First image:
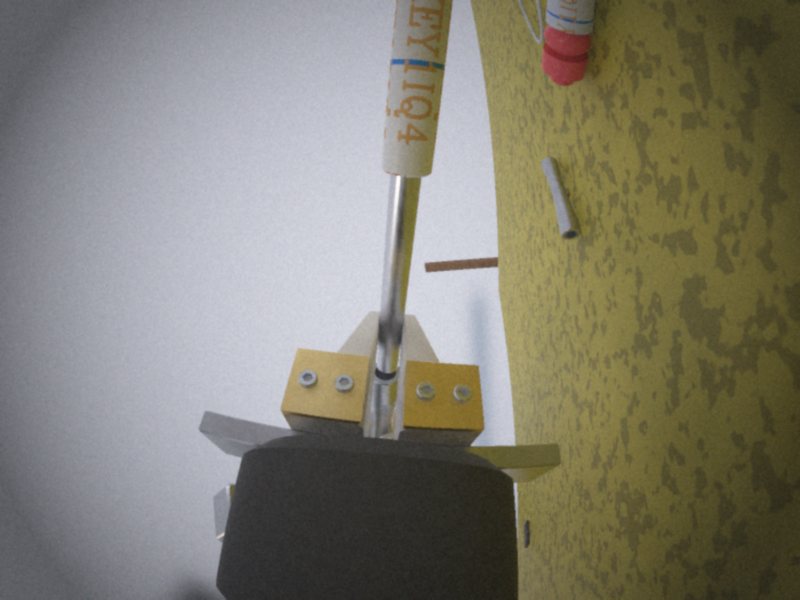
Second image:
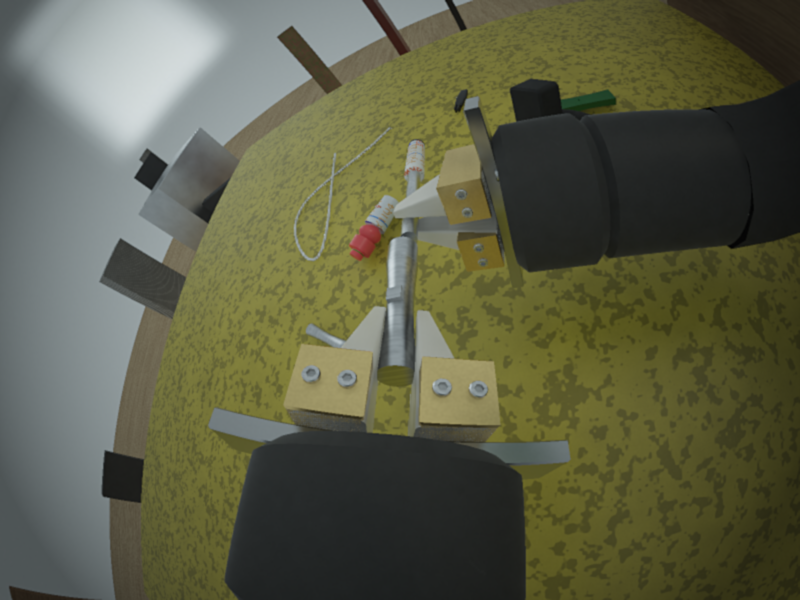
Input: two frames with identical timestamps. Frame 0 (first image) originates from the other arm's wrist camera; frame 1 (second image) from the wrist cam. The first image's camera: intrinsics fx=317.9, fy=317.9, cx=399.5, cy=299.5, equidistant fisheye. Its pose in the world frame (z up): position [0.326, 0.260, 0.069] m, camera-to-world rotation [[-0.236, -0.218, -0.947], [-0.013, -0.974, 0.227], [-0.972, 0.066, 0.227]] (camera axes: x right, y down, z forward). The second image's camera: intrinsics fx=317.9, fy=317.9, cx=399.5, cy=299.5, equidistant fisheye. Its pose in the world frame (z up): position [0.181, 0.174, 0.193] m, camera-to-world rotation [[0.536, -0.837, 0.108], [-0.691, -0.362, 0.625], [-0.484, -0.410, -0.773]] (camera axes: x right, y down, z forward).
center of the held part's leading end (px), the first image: (385, 372)
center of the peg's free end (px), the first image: (387, 364)
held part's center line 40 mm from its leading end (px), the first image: (381, 429)
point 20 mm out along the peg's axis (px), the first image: (384, 397)
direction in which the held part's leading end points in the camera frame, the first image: [0.08, -0.82, -0.57]
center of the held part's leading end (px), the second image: (403, 248)
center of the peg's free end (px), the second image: (408, 238)
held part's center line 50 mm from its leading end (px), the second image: (397, 350)
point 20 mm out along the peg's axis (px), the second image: (406, 269)
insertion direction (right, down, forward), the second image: [0.07, -0.72, 0.69]
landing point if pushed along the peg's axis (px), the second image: (404, 239)
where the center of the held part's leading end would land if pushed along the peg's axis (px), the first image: (386, 360)
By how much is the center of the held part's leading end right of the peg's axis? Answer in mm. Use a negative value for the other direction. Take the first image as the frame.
-0.4
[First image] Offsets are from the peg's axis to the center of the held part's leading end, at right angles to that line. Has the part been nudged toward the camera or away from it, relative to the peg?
Away from it
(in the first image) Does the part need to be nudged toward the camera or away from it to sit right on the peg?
Toward it
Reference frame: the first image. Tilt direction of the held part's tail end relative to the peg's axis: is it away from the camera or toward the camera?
toward
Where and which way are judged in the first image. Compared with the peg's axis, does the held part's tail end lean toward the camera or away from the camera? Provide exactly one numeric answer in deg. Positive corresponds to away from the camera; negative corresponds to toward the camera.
-2
